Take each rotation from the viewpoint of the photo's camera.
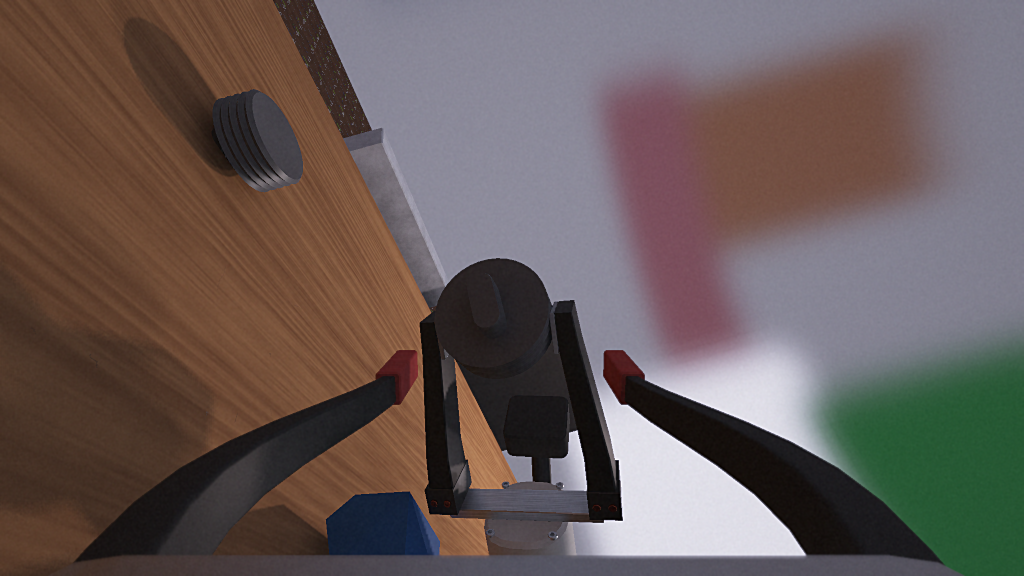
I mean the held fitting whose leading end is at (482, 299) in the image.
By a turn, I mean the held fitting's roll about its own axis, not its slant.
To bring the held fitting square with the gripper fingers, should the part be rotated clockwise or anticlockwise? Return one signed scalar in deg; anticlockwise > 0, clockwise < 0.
-15

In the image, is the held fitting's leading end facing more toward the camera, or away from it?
toward

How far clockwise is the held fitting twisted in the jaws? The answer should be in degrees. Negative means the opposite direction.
-15
